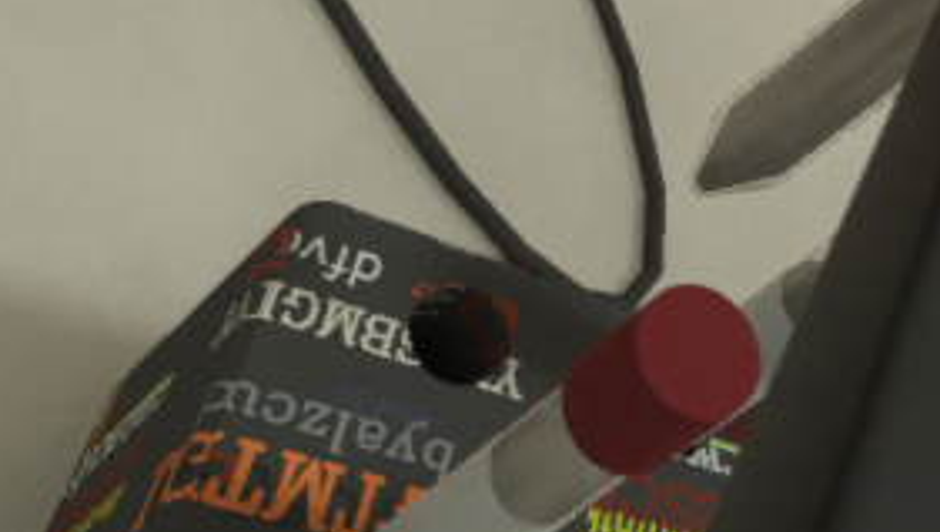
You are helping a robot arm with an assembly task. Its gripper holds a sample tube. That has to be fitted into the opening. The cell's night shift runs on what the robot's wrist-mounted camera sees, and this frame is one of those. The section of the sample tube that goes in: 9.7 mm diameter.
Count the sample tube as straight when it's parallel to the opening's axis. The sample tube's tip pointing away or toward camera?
toward
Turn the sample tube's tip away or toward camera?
away
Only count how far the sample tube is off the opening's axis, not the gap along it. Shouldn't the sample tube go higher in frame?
Yes
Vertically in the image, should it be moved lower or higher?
Higher
